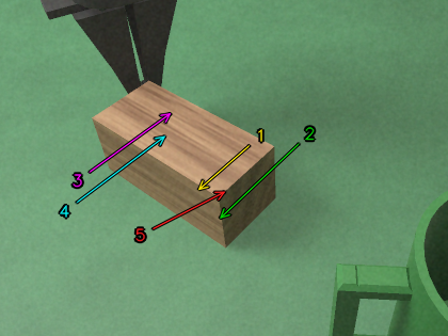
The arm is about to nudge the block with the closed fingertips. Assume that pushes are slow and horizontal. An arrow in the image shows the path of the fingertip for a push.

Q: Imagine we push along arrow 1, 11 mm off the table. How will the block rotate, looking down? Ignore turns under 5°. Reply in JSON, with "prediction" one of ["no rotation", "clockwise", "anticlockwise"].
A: {"prediction": "clockwise"}
